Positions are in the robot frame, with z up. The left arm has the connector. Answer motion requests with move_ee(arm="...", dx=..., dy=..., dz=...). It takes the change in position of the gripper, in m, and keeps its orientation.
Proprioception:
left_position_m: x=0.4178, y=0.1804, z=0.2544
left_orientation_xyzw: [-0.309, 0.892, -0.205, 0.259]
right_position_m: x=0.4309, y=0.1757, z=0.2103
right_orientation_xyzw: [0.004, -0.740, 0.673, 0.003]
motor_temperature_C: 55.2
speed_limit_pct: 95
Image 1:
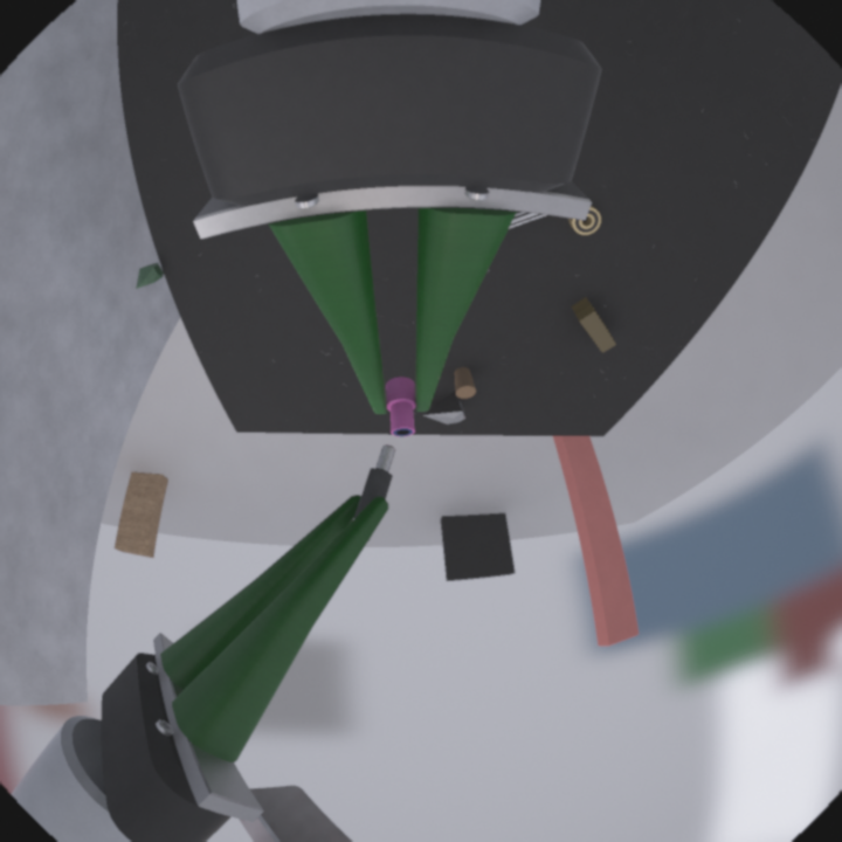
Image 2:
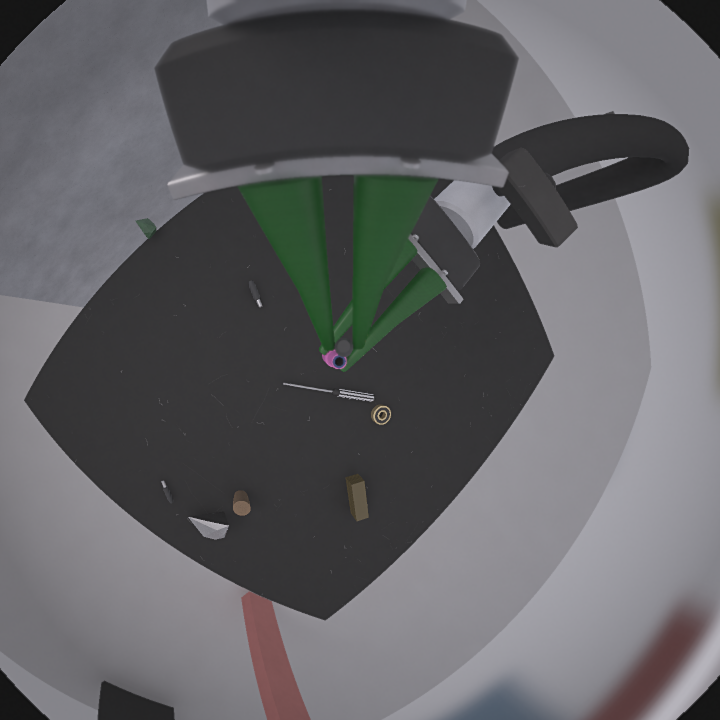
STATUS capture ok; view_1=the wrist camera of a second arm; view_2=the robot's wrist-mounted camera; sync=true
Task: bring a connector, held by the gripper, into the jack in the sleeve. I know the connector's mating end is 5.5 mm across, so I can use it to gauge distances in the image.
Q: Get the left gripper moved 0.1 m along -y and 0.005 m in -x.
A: move_ee(arm="left", dx=-0.0050, dy=-0.1000, dz=0.0000)

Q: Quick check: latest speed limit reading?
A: 95%
